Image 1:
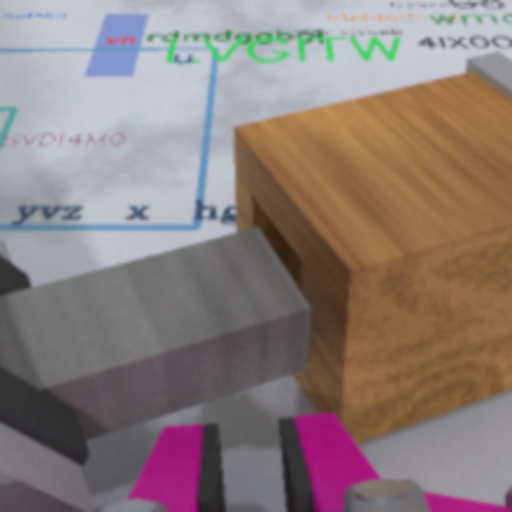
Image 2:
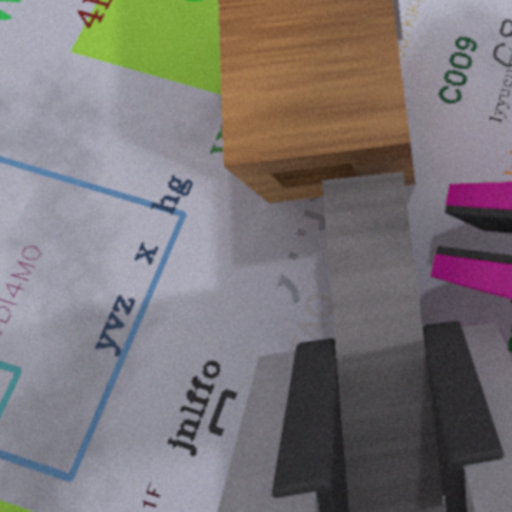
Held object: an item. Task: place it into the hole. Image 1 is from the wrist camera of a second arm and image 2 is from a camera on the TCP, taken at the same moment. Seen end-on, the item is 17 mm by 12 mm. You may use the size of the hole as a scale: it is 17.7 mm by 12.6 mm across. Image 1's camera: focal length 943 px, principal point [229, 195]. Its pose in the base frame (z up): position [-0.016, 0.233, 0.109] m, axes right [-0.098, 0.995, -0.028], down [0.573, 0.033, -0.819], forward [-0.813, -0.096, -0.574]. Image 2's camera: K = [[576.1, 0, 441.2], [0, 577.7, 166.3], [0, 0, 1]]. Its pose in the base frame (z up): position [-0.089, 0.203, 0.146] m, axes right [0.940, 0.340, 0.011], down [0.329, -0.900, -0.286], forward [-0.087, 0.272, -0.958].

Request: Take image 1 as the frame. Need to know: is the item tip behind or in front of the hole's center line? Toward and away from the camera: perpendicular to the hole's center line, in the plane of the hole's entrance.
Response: In front
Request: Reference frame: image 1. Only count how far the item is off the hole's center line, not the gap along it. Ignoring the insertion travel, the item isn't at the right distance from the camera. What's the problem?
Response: It's too close to the camera.
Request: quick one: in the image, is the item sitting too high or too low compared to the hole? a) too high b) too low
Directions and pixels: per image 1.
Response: b
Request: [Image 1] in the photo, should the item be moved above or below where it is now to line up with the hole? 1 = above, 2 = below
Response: 1
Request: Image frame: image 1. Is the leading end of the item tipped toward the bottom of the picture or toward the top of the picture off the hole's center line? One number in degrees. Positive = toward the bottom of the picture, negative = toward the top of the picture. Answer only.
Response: 0
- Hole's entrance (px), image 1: [275, 259]
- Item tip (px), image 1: [281, 297]
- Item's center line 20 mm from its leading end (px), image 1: [143, 337]
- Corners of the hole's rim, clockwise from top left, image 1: [251, 194], [302, 260], [300, 327], [252, 258]
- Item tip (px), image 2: [364, 183]
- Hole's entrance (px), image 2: [316, 176]
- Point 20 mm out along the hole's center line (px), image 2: [323, 264]
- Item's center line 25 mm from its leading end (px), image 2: [376, 298]
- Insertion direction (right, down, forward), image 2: [-0.14, -0.95, 0.28]
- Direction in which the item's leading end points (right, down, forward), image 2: [-0.14, -0.95, 0.28]
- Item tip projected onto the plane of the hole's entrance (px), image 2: [362, 166]
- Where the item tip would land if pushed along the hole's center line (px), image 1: [308, 289]
